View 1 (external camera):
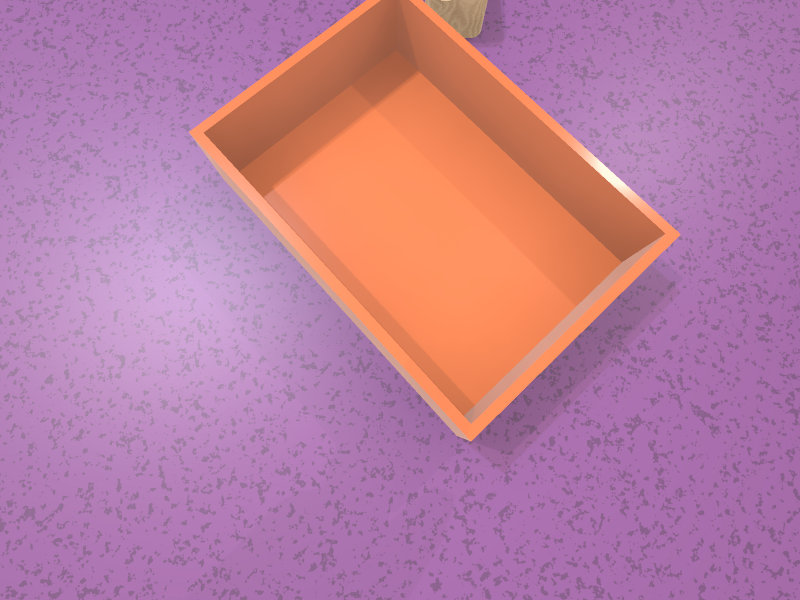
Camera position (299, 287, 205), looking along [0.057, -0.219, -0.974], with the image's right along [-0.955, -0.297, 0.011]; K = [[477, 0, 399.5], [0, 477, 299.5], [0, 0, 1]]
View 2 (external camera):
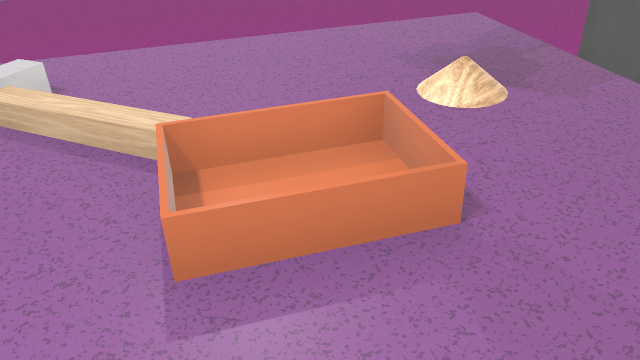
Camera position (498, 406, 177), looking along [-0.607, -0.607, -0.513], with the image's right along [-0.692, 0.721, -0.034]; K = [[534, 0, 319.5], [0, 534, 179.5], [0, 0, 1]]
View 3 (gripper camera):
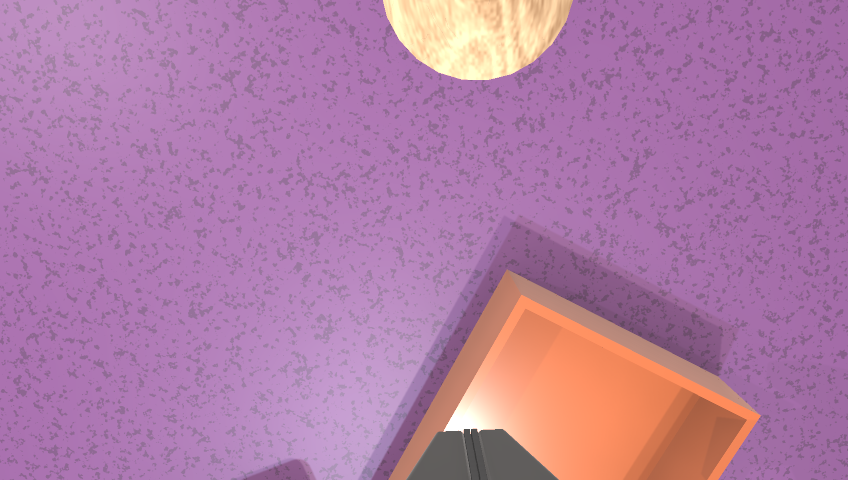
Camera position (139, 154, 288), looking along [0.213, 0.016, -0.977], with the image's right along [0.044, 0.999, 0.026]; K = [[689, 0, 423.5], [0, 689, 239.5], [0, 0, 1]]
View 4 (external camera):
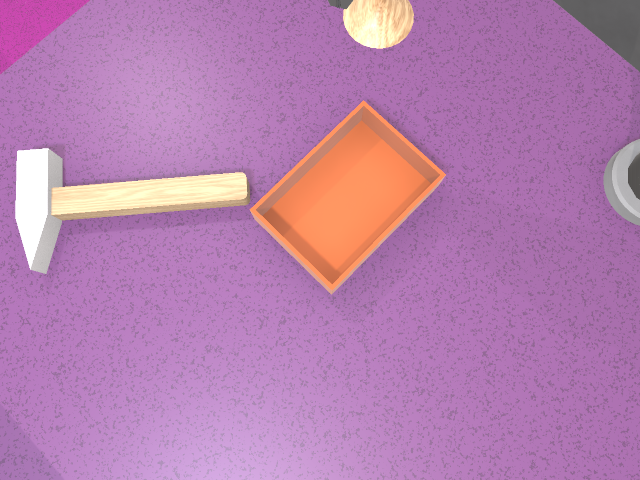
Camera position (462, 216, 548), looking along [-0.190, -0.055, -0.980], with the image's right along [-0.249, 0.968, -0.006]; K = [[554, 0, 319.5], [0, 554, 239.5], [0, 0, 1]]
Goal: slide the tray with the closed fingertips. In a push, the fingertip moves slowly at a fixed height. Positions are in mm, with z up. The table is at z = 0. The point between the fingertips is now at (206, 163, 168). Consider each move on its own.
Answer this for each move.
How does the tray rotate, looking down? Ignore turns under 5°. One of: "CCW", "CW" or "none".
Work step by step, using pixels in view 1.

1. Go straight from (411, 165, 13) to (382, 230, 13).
Center of mass: (425, 209)
Path: (242, 76) to (248, 220)
Looking along the push, its line passes 76 mm right of the center of mass.
Pushing on the right turns it counterclockwise.
Answer: CCW

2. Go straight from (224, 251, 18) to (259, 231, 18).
Center of mass: (425, 209)
Path: (603, 379) to (529, 305)
Looking along the push, its line passes 1 mm right of the center of mass.
That leaves almost no lever to turn it.
Answer: none

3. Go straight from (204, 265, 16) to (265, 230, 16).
Center of mass: (425, 209)
Path: (645, 429) to (516, 299)
The line of the push goes through the center of mass.
That leaves almost no lever to turn it.
Answer: none
